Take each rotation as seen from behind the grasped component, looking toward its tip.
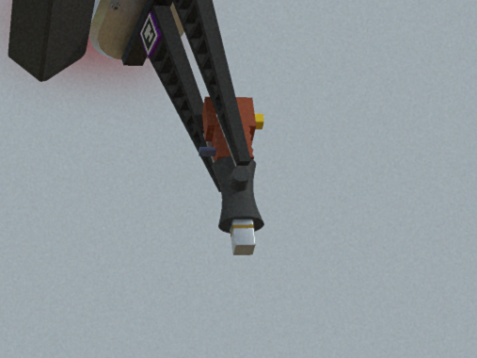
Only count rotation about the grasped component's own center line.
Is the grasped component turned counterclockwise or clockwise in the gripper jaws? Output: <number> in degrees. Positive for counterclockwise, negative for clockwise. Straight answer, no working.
-15
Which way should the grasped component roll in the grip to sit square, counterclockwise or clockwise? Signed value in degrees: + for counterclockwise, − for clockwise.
15
